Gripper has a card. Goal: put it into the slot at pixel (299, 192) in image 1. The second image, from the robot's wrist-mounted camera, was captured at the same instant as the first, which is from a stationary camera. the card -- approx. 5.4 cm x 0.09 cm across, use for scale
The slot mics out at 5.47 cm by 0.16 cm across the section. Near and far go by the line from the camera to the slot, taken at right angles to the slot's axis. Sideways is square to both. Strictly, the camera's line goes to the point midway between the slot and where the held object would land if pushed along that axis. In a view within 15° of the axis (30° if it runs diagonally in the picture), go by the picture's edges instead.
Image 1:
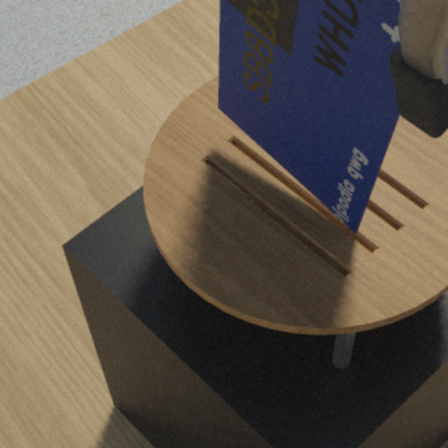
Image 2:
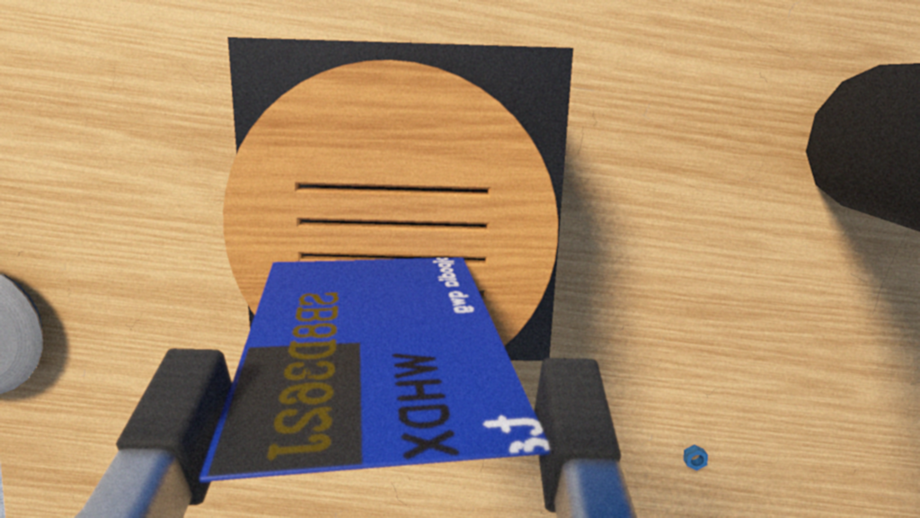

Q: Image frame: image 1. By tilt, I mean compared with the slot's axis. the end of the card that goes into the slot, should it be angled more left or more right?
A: right

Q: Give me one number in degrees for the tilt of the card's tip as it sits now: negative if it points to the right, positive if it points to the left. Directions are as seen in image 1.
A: +3°

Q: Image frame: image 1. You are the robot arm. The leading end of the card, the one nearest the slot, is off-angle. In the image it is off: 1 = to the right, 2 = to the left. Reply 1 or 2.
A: 2

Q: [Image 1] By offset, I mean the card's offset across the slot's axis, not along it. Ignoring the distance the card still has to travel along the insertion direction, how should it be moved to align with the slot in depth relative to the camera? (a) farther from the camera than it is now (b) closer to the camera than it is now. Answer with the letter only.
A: b

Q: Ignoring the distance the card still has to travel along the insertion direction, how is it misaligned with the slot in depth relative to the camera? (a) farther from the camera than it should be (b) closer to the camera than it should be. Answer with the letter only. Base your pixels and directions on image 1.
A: a

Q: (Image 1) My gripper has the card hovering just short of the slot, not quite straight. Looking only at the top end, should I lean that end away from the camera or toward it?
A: Away from the camera.

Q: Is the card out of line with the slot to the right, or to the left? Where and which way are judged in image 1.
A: left

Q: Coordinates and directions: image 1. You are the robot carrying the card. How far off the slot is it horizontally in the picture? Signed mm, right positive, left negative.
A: -4.3 mm
